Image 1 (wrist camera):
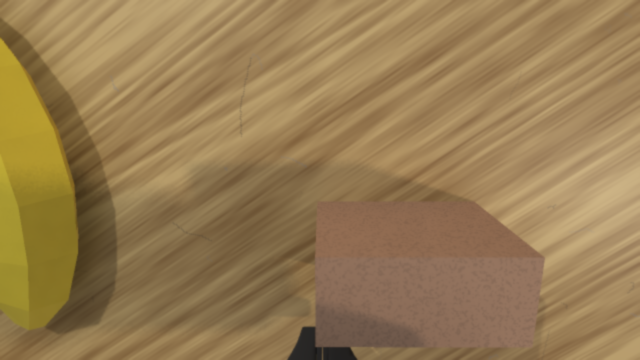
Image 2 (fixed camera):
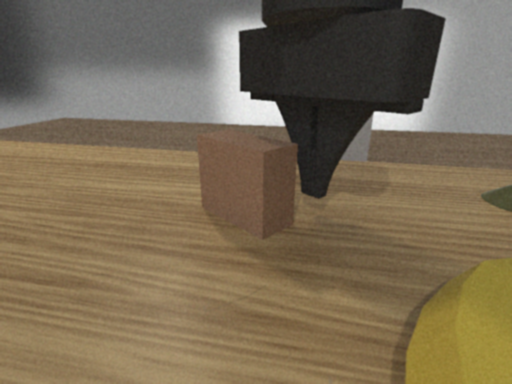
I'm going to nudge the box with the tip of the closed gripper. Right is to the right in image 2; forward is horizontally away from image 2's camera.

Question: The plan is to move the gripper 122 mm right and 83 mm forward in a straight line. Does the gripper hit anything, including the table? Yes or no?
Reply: No
